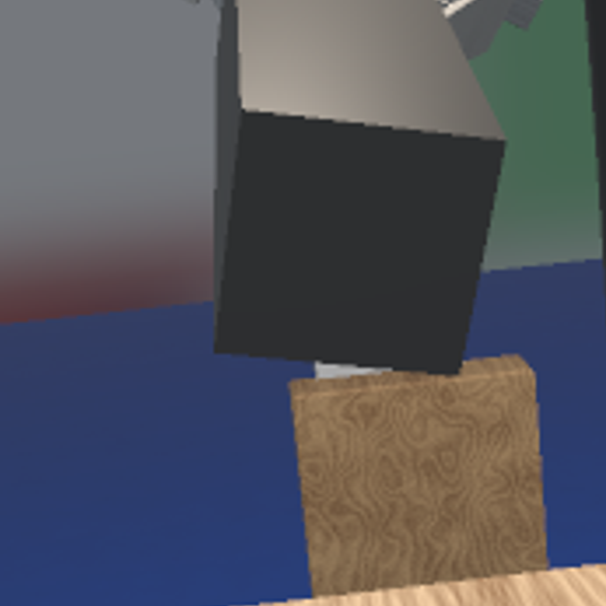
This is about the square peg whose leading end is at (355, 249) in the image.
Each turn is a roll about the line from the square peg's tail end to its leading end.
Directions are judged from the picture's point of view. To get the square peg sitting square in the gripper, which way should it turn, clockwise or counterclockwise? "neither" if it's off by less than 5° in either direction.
clockwise
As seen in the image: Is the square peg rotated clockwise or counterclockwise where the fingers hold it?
counterclockwise
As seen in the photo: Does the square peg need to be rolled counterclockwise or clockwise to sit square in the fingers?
clockwise
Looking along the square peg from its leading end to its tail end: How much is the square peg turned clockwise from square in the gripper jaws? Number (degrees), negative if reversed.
-17
